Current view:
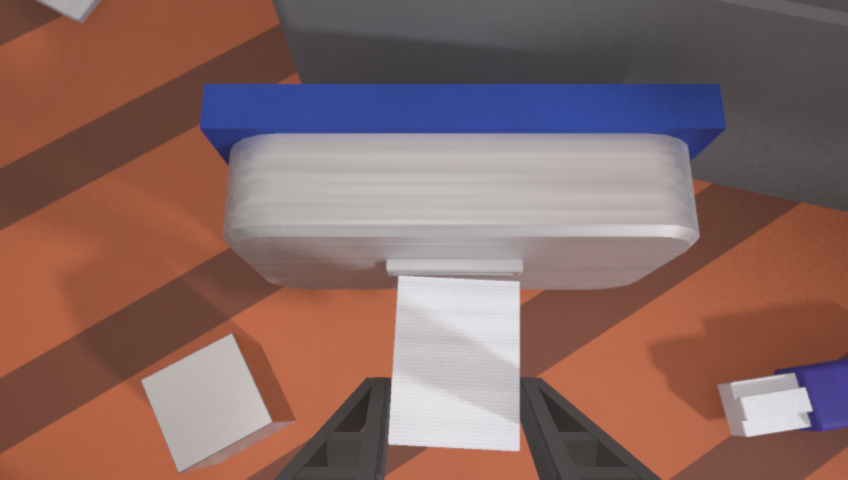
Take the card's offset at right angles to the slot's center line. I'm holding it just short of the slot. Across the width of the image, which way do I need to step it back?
To the left.

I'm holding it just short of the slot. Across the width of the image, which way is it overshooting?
To the right.

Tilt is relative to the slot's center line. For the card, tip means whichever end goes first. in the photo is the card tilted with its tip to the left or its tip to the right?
right

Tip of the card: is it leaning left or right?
Right.

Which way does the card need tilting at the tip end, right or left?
Left

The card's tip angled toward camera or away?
away
